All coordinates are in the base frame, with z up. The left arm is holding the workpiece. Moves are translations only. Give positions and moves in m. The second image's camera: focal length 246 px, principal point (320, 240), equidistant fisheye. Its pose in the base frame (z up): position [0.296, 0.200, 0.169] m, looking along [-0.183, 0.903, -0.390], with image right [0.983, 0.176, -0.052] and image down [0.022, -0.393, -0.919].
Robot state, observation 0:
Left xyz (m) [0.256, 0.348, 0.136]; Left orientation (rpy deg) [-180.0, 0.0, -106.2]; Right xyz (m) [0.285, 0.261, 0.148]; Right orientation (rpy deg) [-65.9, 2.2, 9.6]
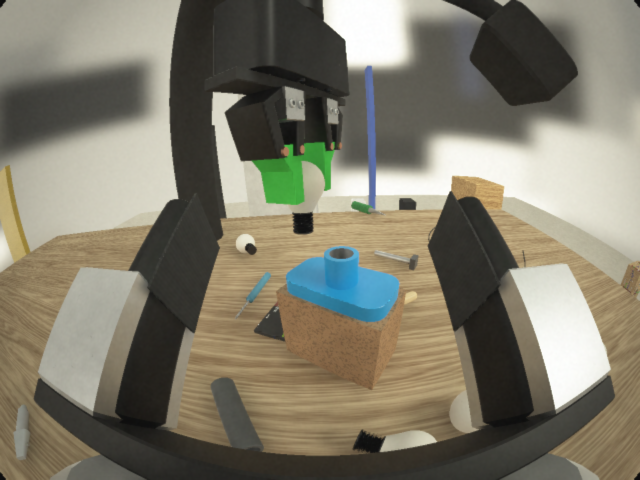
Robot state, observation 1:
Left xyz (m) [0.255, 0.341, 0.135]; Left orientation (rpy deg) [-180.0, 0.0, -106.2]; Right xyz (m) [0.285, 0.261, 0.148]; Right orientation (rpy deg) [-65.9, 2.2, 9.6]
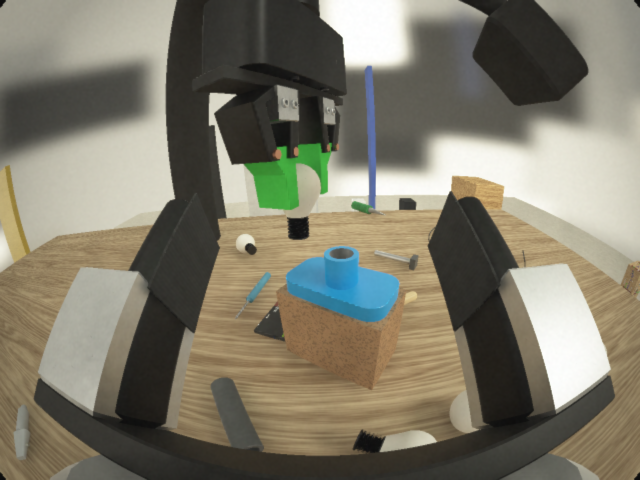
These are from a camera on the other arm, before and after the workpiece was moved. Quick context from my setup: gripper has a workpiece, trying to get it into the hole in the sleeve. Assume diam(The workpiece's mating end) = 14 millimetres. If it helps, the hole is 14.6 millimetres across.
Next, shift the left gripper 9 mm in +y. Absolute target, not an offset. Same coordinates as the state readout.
[0.255, 0.350, 0.135]

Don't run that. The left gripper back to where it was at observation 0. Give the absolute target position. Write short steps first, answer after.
Now at [0.255, 0.341, 0.135]
Move by [0.001, 0.007, 0.001]
x: 0.255 + 0.001 = 0.256
y: 0.341 + 0.007 = 0.348
z: 0.135 + 0.001 = 0.136
=> [0.256, 0.348, 0.136]
